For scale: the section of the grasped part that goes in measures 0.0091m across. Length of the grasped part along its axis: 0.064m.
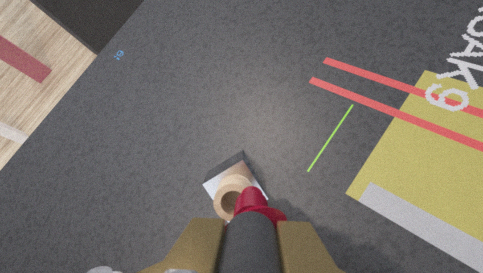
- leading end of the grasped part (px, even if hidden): (251, 196)
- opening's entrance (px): (233, 202)
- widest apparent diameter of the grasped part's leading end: 22 px
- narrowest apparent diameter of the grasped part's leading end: 20 px
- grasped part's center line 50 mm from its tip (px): (249, 269)
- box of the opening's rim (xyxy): [220, 190, 245, 214]
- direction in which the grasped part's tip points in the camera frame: [0.04, -0.16, 0.99]
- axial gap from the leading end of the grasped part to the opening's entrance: 1.0 mm
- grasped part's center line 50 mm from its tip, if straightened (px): (249, 269)
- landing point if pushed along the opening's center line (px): (251, 195)
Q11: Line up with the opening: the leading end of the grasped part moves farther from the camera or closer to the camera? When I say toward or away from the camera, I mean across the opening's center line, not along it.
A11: farther
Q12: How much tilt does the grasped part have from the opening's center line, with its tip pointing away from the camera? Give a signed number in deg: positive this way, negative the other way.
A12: 0
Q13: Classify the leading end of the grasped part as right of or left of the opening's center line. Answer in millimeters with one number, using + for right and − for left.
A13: 7.2
